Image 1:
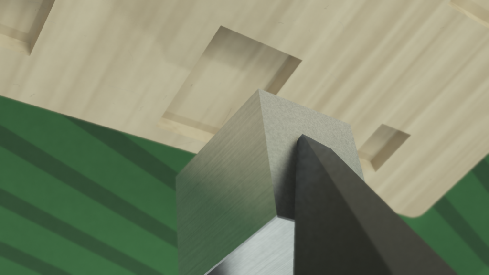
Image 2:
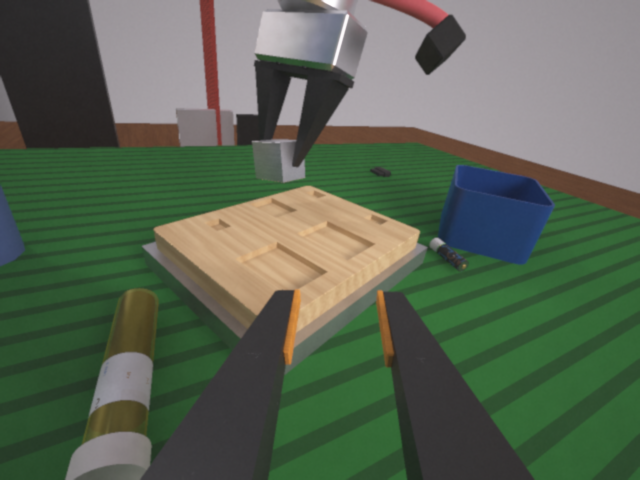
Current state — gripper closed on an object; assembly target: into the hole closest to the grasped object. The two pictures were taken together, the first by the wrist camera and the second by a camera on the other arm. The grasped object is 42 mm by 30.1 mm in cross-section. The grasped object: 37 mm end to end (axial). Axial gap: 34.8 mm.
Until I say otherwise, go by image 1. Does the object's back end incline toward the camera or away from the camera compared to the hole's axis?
away
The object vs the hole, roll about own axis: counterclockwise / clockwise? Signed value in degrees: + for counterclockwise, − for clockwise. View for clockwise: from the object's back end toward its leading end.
0
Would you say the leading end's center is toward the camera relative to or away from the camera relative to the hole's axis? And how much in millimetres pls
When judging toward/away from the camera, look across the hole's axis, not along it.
6.4 mm toward
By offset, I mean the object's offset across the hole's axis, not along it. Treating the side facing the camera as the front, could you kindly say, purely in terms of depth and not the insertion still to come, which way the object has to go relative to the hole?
Toward the back
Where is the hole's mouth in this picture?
[227, 94]
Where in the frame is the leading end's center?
[259, 150]
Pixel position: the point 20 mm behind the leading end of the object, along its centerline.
[268, 212]
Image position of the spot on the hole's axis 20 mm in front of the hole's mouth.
[240, 135]
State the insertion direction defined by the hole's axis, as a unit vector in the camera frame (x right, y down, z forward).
[-0.21, -0.67, 0.71]
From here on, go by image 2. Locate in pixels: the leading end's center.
[280, 178]
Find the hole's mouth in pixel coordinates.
[273, 207]
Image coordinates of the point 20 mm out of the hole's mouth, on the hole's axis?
[274, 189]
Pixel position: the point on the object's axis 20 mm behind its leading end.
[278, 158]
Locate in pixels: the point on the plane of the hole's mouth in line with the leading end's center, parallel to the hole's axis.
[279, 209]
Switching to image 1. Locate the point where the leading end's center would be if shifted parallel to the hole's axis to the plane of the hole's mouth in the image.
[235, 75]
